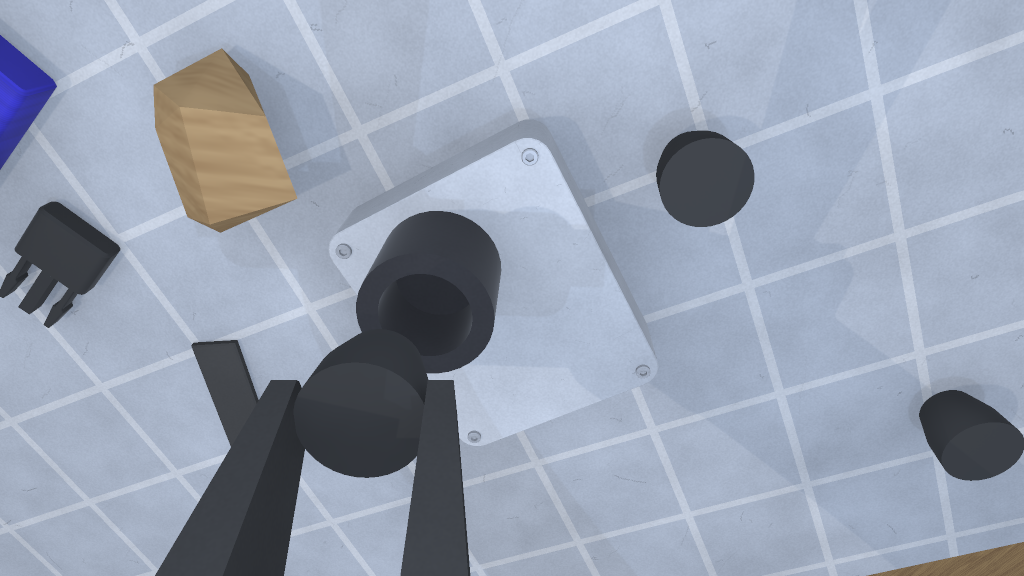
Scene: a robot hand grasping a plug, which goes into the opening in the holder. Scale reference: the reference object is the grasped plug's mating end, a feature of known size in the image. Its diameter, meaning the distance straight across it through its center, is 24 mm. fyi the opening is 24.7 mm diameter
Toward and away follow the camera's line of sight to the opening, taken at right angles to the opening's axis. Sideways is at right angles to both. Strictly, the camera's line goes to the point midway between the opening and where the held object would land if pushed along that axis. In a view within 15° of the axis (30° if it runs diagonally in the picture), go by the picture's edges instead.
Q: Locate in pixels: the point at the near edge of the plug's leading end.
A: (394, 331)
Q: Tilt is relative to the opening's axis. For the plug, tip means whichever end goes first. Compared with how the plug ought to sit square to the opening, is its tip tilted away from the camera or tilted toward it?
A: Away from the camera
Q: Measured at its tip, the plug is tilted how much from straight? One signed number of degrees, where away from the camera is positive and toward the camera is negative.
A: +7°
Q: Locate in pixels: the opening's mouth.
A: (425, 316)
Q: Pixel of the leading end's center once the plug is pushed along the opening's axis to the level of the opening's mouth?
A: (405, 307)
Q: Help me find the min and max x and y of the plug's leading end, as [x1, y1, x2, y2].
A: [340, 329, 423, 401]
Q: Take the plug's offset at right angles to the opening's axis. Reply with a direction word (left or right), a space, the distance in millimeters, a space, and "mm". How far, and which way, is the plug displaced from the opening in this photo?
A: left 5.6 mm
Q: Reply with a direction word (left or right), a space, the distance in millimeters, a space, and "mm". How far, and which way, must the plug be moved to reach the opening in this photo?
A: right 5.6 mm
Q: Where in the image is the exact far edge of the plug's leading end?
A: (370, 399)
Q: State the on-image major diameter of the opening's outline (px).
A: 95 px
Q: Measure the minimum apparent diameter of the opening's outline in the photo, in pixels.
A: 80 px
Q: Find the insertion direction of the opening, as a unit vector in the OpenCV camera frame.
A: [0.05, -0.47, 0.88]
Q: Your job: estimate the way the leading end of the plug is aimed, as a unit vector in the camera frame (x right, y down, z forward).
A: [0.00, -0.36, 0.93]
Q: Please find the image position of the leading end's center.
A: (382, 366)
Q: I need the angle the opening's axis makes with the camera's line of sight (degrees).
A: 32°
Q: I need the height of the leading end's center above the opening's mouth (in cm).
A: 2.66 cm
